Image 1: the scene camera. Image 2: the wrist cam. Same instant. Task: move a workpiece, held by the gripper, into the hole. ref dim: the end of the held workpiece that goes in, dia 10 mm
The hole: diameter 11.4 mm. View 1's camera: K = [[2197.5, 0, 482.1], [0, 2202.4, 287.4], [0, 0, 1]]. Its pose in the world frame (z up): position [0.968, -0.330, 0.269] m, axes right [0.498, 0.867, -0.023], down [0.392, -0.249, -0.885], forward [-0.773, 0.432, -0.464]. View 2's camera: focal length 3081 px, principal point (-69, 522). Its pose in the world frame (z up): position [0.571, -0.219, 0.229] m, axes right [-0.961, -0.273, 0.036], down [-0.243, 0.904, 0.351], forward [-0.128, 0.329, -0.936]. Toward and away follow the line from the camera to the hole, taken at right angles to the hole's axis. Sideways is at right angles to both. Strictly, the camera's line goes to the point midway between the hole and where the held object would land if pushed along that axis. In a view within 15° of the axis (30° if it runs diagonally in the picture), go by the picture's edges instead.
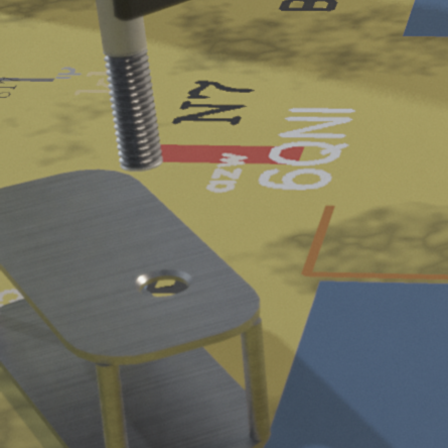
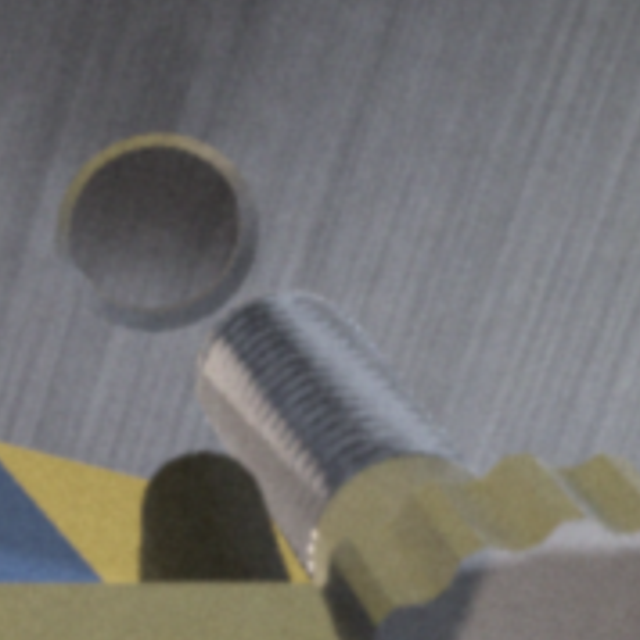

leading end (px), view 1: (141, 164)
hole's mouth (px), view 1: (163, 282)
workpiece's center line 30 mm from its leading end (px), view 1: (123, 37)
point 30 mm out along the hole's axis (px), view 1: (151, 164)
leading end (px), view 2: (279, 368)
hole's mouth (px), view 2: (157, 233)
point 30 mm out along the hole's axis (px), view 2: (213, 373)
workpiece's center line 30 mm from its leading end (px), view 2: (424, 568)
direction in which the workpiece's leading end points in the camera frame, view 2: [-0.13, -0.37, 0.92]
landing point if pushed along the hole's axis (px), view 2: (216, 234)
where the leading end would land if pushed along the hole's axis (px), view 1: (153, 277)
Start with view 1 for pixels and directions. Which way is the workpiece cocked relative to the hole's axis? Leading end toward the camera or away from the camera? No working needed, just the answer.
toward
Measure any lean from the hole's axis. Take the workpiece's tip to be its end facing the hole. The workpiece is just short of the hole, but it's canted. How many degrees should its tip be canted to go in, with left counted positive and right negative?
+2°
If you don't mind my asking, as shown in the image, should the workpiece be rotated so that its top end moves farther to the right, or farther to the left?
Its top end should move 2° farther to the right.
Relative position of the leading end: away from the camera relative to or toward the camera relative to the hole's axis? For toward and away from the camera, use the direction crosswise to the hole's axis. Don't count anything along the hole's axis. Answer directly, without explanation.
away
